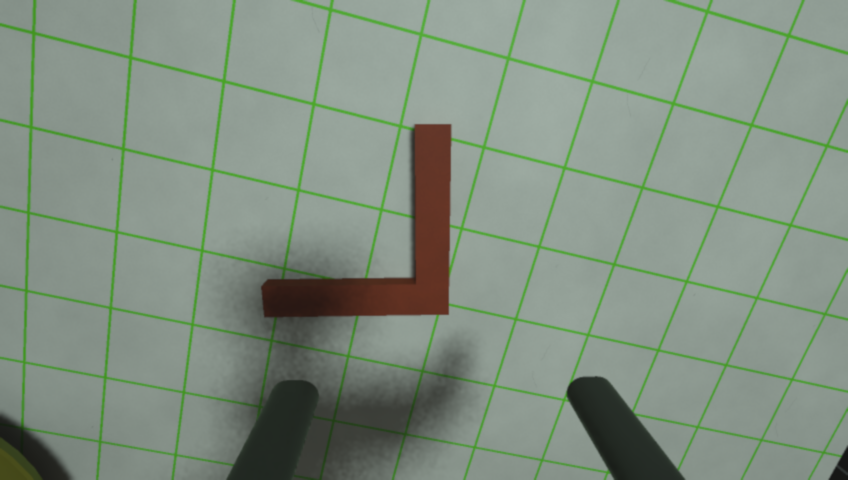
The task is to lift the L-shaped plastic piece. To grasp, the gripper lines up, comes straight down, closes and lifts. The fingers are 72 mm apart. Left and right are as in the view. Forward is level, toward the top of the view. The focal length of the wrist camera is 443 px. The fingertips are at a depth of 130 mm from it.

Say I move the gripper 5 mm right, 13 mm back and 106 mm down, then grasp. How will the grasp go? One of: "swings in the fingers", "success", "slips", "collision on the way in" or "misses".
misses

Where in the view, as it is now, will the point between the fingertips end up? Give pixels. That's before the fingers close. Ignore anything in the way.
(437, 295)

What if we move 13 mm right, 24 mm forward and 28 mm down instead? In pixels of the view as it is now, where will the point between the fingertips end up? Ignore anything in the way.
(476, 280)

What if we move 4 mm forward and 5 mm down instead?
(442, 369)

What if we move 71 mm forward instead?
(446, 144)

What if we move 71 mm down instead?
(431, 298)

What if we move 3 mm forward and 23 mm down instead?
(438, 343)

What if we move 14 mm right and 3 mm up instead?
(491, 394)

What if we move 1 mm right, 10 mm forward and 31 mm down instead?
(438, 315)
